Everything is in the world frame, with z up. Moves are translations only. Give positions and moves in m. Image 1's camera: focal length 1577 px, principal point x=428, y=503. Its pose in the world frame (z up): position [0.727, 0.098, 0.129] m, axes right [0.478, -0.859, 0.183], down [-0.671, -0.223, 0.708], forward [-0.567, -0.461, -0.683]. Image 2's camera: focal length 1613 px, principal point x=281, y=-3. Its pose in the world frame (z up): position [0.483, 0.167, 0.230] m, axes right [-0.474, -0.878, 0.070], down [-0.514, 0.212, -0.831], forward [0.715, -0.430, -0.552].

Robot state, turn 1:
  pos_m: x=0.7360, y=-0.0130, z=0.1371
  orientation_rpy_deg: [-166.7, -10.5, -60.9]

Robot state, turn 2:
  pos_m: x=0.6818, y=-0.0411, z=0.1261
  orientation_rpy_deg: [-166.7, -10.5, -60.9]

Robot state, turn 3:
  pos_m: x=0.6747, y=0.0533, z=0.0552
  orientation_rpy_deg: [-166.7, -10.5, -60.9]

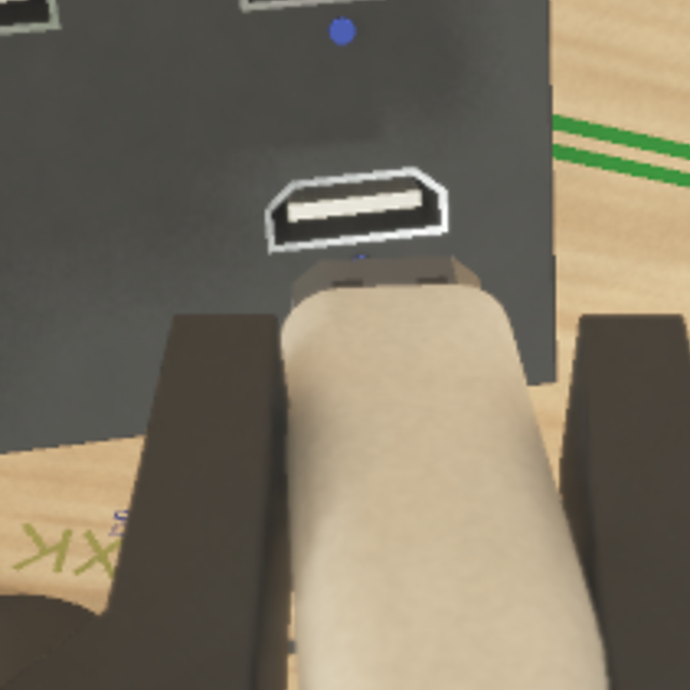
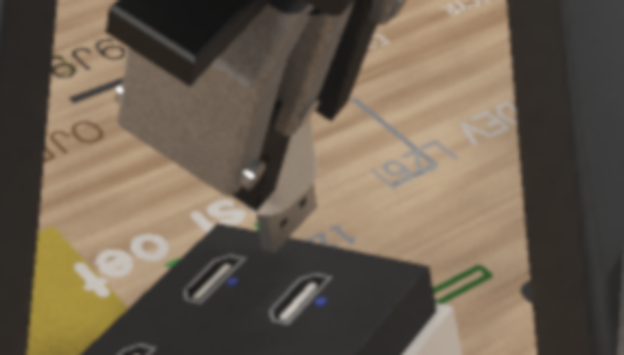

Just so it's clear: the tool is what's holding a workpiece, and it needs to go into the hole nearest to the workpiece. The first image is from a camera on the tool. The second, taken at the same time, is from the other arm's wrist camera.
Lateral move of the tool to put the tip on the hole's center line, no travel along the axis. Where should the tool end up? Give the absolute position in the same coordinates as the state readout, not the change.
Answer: x=0.6754, y=0.0537, z=0.0550
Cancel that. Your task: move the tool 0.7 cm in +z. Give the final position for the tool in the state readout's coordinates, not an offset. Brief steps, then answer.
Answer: Now at x=0.6747, y=0.0533, z=0.0552
Move by x=0.0000, y=0.0000, z=0.0070
x: 0.6747 + 0.0000 = 0.6747
y: 0.0533 + 0.0000 = 0.0533
z: 0.0552 + 0.0070 = 0.0622
Answer: x=0.6747, y=0.0533, z=0.0622
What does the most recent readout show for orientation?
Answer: [-166.7, -10.5, -60.9]
